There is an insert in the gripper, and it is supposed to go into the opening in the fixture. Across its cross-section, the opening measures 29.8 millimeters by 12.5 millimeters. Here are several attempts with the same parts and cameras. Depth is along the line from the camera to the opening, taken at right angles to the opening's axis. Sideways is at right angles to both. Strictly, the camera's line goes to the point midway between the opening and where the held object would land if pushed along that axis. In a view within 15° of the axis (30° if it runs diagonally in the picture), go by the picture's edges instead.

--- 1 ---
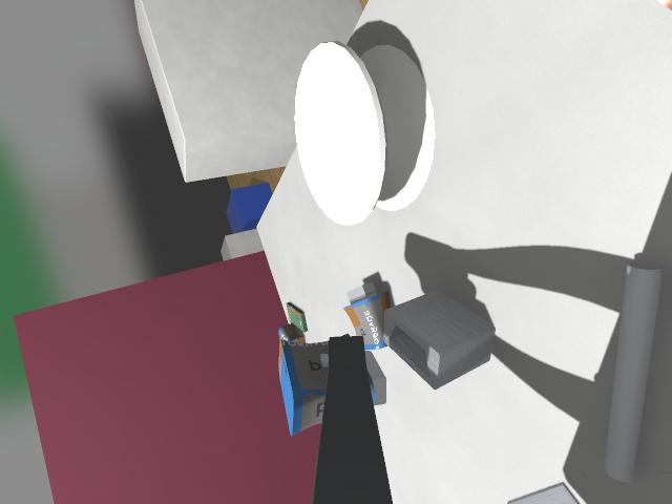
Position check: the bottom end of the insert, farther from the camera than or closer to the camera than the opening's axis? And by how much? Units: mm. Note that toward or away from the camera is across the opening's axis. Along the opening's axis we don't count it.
Closer, 0.6 mm
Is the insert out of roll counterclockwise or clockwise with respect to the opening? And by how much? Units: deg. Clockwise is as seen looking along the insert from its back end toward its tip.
Counterclockwise, 1°
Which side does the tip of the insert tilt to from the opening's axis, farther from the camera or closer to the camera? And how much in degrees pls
Closer, 3°
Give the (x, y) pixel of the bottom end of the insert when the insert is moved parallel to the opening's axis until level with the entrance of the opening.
(413, 355)

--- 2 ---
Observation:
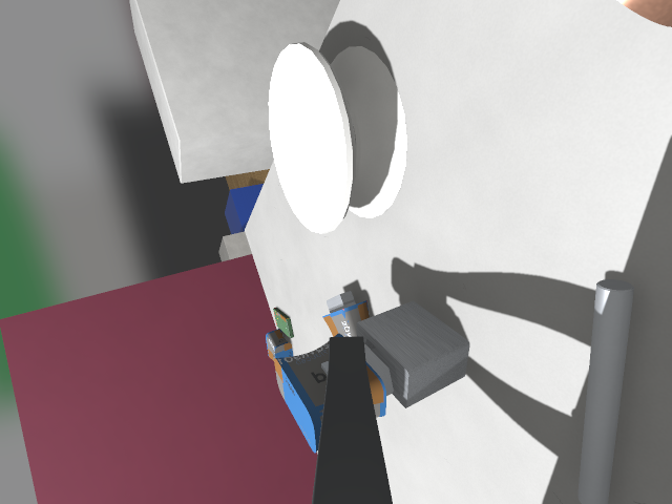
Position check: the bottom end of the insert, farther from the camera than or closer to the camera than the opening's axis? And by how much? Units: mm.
0.0 mm
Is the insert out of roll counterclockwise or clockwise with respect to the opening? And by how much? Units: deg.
0°
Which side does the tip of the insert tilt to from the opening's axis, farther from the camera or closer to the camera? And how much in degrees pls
0°
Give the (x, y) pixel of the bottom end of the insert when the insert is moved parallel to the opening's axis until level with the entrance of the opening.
(379, 362)

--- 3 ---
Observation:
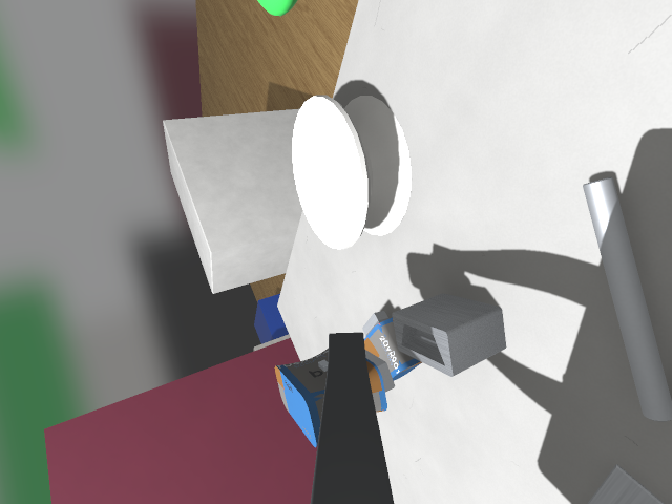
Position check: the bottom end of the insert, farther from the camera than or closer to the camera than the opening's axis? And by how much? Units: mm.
Farther, 3.6 mm
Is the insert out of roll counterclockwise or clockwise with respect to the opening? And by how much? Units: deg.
Clockwise, 1°
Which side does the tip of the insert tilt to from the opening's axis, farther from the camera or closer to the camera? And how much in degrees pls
Closer, 1°
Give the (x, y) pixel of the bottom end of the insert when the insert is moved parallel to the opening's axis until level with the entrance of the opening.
(417, 346)

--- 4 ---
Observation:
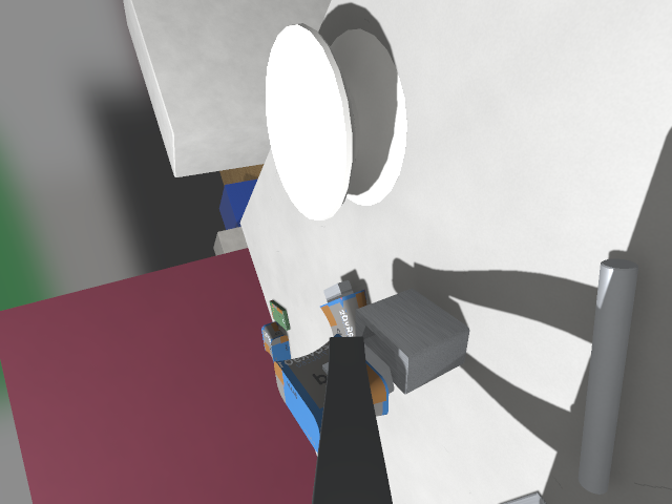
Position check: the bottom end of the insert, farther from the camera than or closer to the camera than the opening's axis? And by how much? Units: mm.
Farther, 3.9 mm
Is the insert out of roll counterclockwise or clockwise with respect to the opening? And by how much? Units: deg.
Counterclockwise, 1°
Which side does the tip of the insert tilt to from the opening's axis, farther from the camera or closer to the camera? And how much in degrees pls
Farther, 1°
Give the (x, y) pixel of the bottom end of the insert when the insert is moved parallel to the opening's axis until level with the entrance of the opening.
(380, 361)
